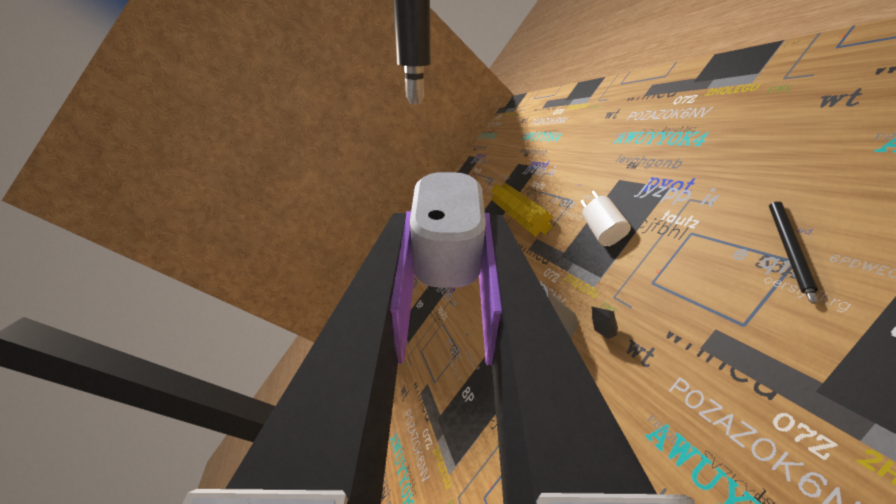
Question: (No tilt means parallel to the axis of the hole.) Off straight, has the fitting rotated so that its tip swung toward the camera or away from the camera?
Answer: Toward the camera
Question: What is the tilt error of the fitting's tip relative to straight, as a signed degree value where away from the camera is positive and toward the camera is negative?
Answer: -6°
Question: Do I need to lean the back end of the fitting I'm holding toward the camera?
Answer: Yes.
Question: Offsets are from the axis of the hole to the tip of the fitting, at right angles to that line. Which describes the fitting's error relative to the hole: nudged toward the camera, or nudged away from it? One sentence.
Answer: It's nudged away from the camera.
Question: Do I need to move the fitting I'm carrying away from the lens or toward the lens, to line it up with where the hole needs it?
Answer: I need to move it toward the lens.
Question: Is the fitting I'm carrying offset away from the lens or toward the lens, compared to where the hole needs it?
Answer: It's offset away from the lens.
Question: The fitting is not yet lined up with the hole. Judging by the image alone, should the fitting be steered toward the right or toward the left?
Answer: Toward the right
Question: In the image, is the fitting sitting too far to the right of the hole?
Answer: No
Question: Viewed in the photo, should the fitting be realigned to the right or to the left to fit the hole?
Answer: Right
